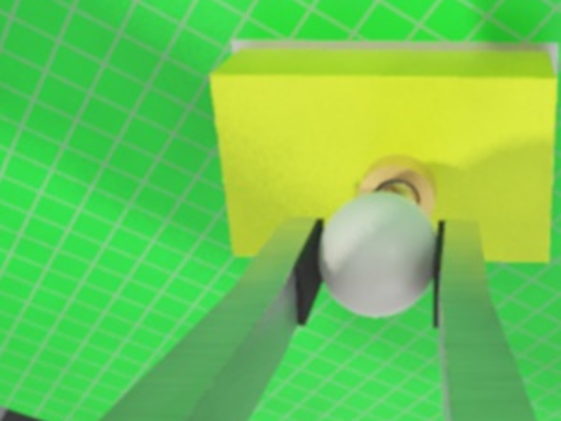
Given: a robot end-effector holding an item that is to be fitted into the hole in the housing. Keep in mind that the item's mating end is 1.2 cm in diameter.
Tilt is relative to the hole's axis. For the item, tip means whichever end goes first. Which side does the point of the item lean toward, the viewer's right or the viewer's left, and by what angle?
The viewer's right, 2.7°
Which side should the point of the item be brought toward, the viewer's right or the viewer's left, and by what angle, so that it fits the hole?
The viewer's left, 2.7°
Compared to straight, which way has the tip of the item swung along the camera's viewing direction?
Away from the camera
